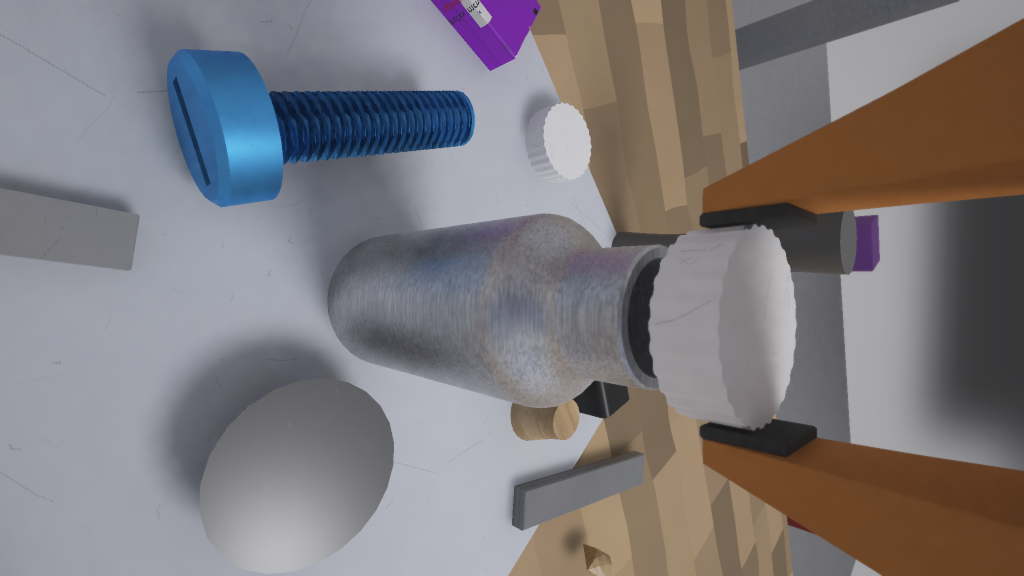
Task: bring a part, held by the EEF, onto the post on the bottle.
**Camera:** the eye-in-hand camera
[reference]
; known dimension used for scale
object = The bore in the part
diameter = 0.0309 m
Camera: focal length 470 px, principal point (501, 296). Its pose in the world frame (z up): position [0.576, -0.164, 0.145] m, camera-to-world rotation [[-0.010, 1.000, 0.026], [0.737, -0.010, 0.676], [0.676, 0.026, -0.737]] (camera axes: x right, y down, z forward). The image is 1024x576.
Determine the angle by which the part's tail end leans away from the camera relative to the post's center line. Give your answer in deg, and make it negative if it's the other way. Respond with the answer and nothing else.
-1

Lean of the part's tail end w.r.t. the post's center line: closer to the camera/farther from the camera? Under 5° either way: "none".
none

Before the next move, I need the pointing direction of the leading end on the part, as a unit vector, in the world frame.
[0.03, 0.01, -1.00]

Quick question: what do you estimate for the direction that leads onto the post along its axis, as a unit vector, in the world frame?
[0.00, 0.00, -1.00]

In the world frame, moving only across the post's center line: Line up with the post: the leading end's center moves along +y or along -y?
-y

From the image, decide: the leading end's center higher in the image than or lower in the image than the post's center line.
Lower

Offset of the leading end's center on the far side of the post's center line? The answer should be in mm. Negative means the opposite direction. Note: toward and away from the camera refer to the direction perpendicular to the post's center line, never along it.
1

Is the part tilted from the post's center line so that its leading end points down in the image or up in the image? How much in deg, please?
Down, 1°

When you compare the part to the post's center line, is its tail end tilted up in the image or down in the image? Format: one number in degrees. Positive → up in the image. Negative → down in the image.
1
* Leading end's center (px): (698, 323)
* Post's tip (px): (660, 317)
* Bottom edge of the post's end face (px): (656, 388)
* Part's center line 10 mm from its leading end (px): (752, 326)
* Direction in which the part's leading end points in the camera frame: [-0.67, 0.00, 0.75]
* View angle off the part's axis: 64°
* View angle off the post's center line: 61°
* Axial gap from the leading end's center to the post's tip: 7 mm
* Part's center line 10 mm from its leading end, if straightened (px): (752, 327)
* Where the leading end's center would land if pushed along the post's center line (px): (663, 321)
